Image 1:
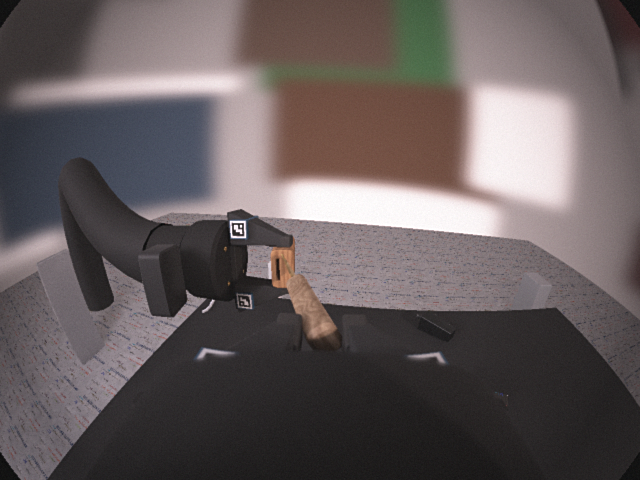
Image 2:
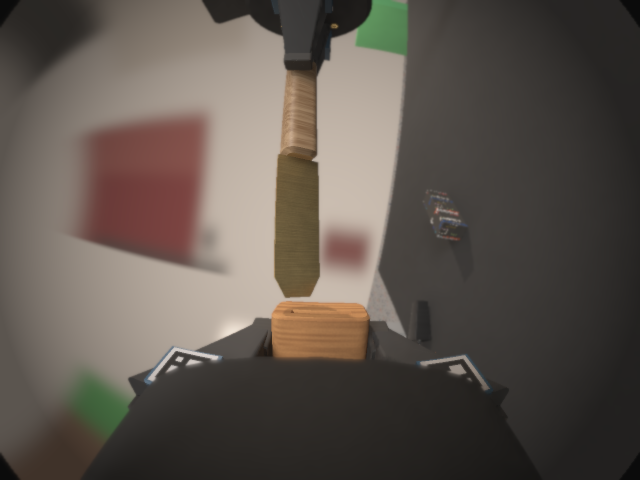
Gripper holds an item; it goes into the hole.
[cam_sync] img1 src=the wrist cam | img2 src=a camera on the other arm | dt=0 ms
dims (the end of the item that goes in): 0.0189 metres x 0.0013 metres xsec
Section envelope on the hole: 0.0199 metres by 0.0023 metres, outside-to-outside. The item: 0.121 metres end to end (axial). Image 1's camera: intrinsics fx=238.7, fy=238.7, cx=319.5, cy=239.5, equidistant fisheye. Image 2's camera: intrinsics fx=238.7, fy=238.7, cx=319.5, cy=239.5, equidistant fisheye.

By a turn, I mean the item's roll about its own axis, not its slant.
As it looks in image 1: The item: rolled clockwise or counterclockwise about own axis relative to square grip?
Counterclockwise
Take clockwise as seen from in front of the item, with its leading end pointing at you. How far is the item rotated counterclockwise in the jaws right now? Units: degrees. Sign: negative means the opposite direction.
-29.8
